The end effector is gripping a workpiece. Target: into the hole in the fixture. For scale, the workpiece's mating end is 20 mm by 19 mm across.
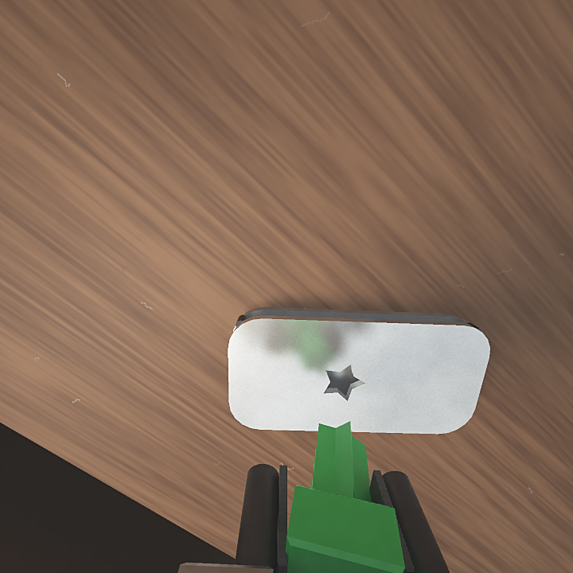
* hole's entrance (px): (342, 382)
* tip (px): (338, 440)
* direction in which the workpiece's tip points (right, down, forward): [0.18, -0.27, 0.95]
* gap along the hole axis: 29 mm
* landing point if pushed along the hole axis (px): (327, 393)
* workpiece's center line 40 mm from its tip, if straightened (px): (367, 562)

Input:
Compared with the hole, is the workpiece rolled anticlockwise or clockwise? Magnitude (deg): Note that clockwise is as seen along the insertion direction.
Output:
clockwise, 1.6°

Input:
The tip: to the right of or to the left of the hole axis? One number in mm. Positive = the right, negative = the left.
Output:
-9

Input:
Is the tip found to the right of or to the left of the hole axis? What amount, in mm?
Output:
left, 9 mm

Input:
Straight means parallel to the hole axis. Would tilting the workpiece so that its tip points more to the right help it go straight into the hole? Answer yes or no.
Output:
no

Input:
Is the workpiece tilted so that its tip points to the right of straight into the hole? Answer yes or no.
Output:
yes

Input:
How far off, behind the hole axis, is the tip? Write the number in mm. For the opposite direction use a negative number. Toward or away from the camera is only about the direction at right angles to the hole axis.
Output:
4

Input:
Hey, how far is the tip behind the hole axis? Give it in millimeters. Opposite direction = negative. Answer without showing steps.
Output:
4

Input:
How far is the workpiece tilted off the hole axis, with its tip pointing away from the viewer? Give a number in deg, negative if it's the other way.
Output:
3.8
